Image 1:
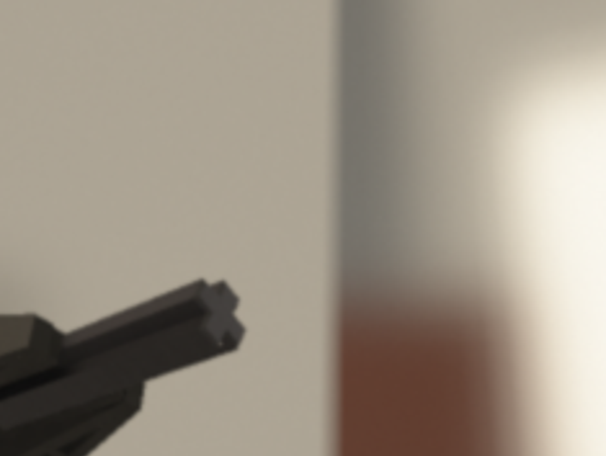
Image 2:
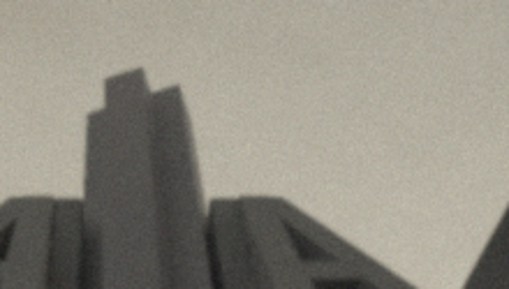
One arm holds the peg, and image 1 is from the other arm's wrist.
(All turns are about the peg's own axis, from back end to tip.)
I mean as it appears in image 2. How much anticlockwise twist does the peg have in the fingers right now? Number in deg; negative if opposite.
+19

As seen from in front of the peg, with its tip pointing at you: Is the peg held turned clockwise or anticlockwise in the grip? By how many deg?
Clockwise, 19 degrees

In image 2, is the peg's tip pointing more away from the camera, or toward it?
Away

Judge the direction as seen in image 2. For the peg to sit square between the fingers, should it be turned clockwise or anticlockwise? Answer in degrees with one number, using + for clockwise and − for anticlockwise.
+19
